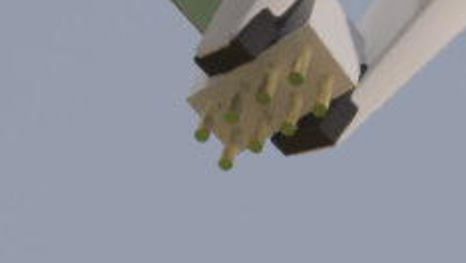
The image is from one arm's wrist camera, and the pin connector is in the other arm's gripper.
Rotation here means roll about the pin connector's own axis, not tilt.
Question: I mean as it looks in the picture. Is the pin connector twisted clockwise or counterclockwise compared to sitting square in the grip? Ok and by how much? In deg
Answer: Clockwise, 5 degrees
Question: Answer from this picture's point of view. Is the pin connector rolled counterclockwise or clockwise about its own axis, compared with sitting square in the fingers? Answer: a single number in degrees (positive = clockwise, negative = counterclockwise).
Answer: 5
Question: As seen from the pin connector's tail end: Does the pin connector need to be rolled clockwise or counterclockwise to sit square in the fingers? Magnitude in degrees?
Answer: Clockwise, 5 degrees
